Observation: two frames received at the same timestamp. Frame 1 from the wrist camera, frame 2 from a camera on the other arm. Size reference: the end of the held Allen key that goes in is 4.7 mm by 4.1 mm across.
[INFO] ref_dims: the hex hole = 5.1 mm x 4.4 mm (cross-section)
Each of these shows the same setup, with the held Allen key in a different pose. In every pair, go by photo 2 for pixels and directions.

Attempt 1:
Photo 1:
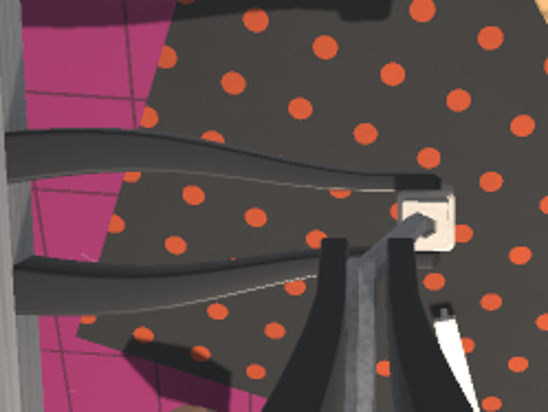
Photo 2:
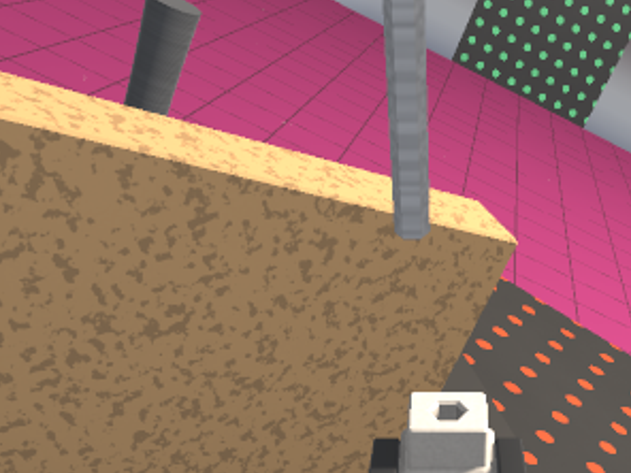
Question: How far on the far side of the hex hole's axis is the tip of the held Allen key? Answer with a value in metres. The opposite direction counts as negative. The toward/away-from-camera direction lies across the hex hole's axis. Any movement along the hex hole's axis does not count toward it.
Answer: -0.001

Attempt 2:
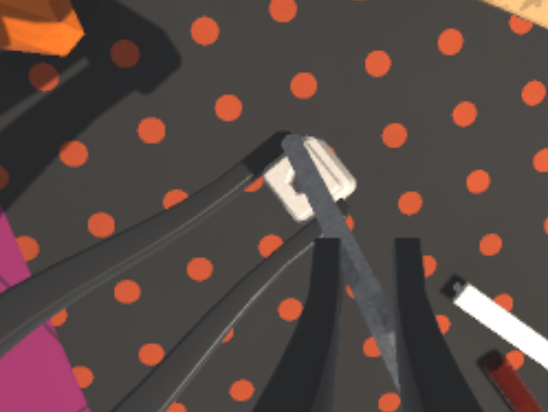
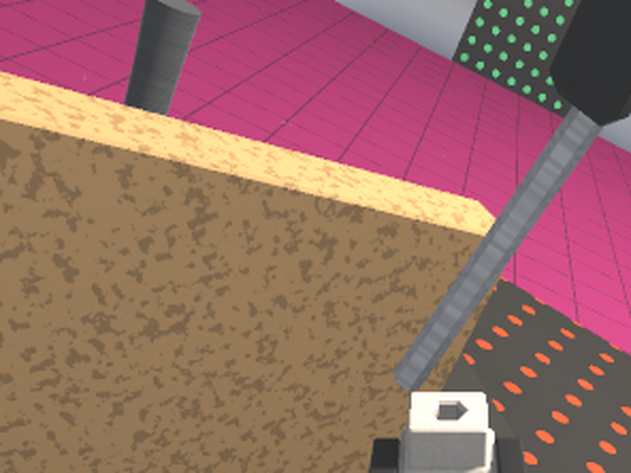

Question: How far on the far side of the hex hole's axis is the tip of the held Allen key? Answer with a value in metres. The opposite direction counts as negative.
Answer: 0.004

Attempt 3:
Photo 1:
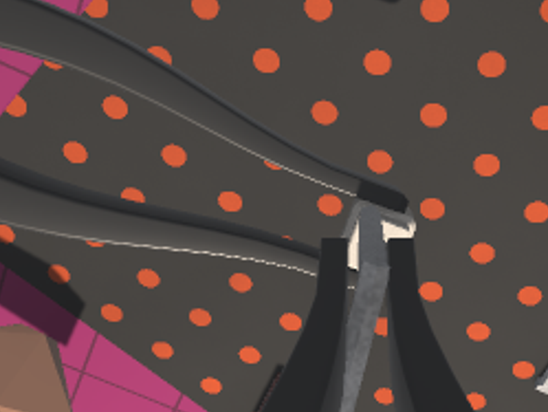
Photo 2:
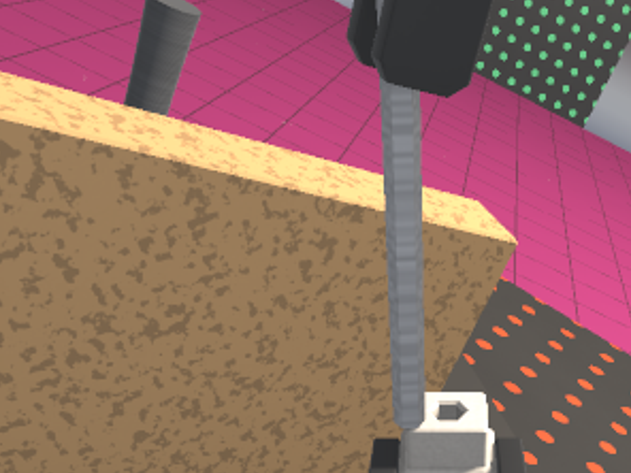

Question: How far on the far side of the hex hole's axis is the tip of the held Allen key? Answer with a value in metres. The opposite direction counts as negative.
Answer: -0.003

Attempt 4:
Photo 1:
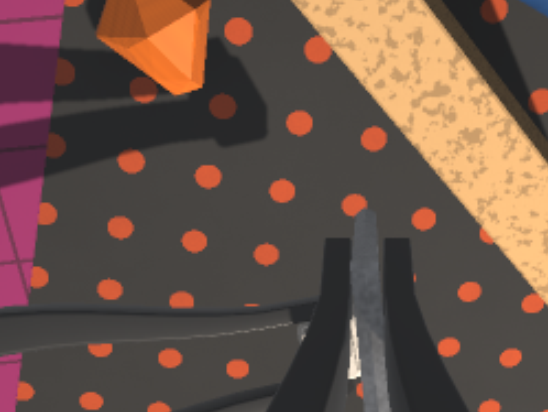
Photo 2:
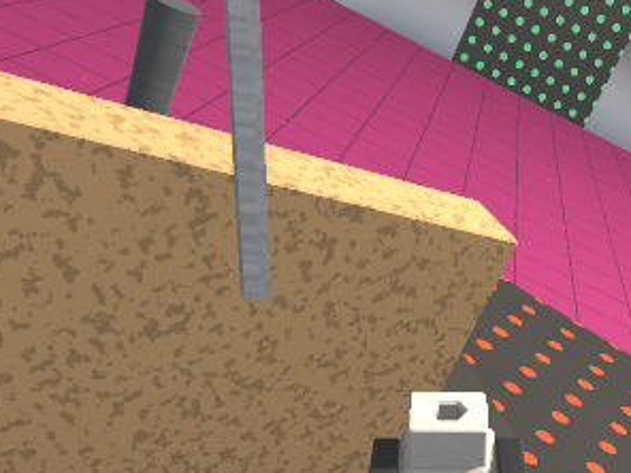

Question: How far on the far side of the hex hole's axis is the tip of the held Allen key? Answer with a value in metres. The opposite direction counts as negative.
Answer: 0.017
